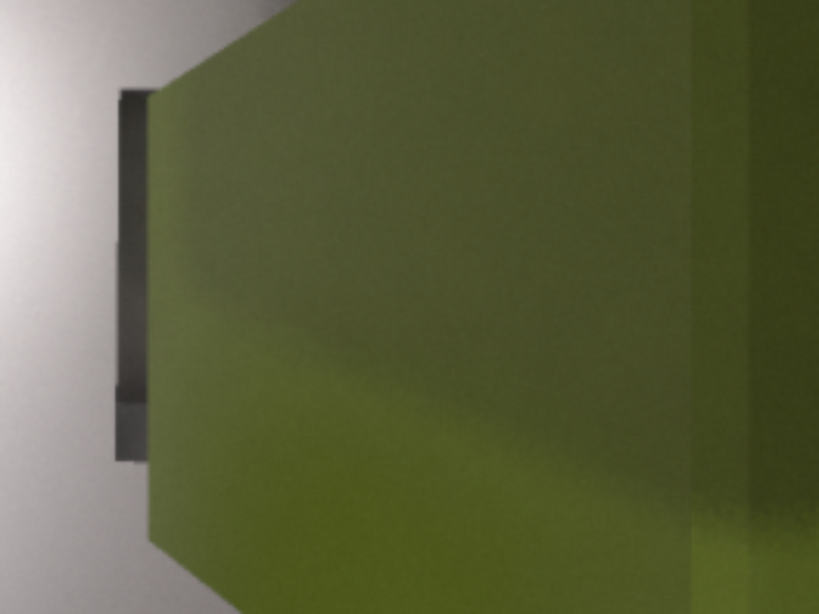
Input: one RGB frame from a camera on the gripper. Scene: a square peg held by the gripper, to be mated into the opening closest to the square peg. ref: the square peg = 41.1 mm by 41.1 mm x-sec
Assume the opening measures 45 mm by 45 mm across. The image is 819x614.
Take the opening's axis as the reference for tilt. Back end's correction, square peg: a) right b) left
b

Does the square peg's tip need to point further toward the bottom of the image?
No
